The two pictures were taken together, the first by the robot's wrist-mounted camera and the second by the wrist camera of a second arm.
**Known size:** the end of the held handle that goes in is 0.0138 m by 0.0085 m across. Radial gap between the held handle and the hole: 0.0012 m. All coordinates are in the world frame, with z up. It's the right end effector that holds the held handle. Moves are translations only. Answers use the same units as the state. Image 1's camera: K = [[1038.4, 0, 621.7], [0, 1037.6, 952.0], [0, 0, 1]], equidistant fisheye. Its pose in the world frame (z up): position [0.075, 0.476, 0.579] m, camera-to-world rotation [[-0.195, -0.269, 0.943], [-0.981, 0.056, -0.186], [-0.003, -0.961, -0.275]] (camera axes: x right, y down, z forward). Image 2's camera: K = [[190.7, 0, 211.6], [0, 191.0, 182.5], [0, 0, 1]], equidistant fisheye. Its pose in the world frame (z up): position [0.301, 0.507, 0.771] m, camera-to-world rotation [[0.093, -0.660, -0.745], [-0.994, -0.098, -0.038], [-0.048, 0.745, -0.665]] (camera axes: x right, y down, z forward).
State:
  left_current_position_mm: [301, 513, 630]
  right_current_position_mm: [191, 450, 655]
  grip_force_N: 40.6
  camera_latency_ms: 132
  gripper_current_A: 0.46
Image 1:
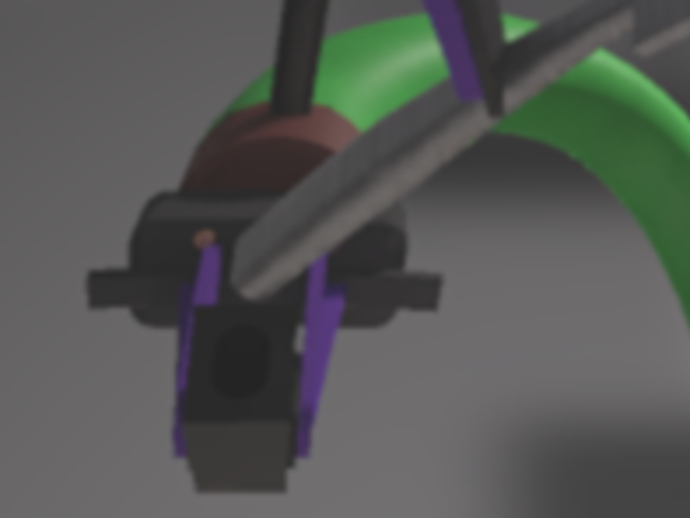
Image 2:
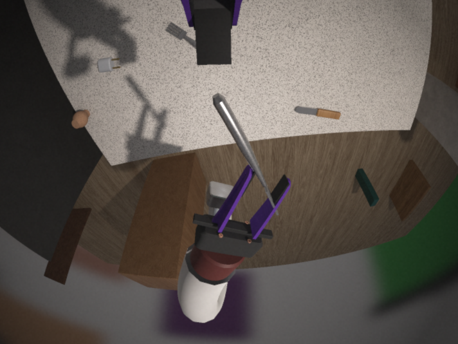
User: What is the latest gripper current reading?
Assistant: 0.46 A
